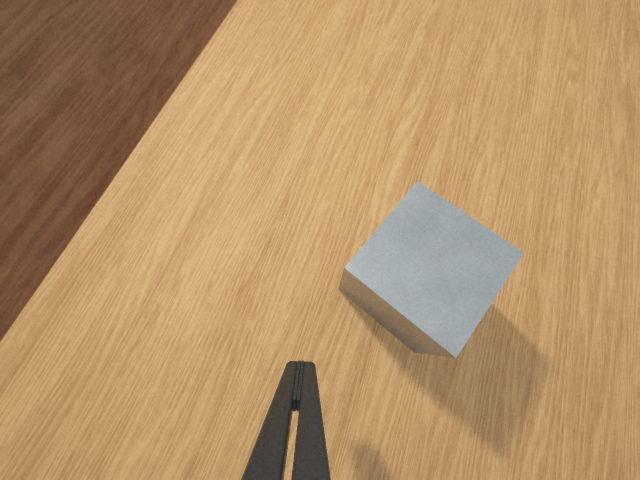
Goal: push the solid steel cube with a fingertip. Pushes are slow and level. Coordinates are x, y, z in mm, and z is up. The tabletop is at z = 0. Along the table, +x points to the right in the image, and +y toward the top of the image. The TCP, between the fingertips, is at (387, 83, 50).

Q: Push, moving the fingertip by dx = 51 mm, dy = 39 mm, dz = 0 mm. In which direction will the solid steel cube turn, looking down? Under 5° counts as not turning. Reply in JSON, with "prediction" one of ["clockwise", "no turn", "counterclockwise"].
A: {"prediction": "no turn"}

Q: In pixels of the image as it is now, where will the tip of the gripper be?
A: (401, 283)

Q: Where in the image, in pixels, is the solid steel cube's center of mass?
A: (415, 274)
